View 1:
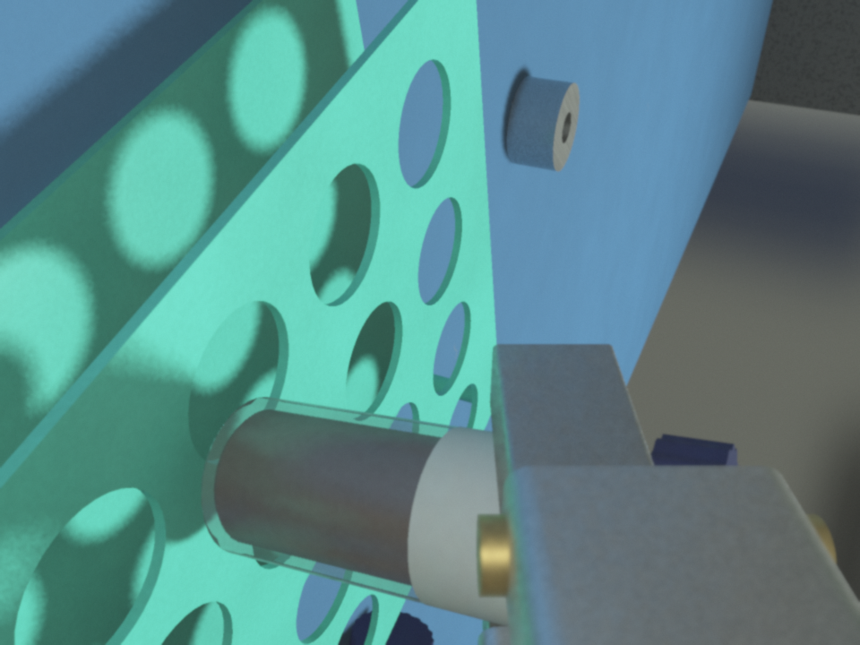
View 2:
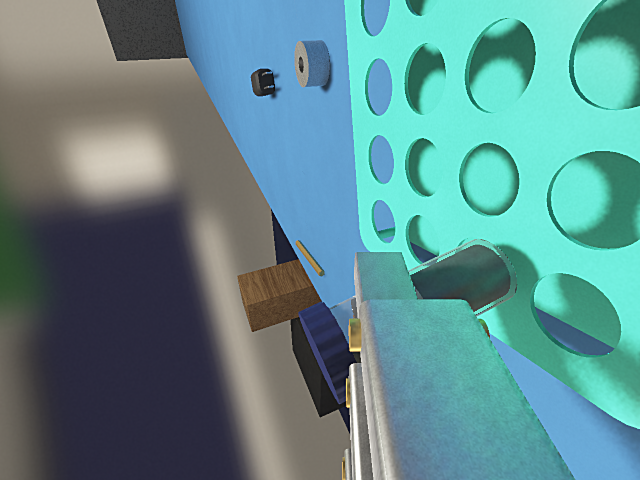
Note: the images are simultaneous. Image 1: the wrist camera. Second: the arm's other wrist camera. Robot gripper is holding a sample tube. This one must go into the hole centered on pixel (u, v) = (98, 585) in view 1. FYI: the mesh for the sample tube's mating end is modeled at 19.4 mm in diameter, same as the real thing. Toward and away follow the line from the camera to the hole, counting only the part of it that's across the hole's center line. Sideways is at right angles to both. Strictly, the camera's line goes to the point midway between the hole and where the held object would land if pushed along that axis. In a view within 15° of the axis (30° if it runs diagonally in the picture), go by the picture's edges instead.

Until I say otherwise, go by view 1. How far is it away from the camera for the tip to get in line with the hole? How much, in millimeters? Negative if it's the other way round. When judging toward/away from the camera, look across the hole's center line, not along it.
-12.0
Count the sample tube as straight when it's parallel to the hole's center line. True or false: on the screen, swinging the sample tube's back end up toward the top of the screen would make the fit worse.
True
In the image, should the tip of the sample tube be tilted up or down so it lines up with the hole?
up
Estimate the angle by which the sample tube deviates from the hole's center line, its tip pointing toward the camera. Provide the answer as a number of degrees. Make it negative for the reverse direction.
-9
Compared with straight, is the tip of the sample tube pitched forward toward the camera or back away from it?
The tip is pitched back away from the camera.
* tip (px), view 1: [248, 473]
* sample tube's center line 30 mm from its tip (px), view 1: [469, 519]
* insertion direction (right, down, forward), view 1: [-0.91, -0.24, 0.34]
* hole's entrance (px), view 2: [570, 314]
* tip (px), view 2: [491, 268]
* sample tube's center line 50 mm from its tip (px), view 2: [339, 345]
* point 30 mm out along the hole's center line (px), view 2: [479, 357]
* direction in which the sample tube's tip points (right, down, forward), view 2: [0.90, -0.38, 0.23]
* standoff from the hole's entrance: 4.7 mm
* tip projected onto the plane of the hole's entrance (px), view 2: [503, 263]
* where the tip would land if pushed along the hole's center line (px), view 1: [217, 462]
